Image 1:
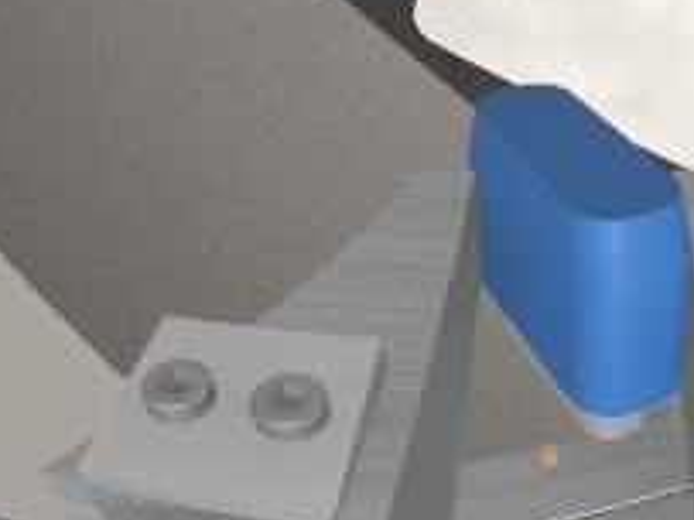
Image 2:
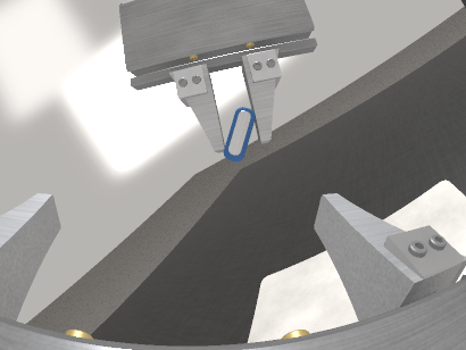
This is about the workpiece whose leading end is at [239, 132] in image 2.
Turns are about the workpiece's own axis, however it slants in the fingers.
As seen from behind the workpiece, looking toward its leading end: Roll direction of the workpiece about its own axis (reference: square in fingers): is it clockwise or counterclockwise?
counterclockwise
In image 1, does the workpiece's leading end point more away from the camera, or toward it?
away
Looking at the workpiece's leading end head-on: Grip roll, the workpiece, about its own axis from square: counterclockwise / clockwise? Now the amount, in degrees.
clockwise, 28 deg
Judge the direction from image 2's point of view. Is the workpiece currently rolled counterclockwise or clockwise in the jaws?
clockwise
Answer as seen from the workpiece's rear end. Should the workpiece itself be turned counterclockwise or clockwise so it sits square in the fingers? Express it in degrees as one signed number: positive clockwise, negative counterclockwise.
28
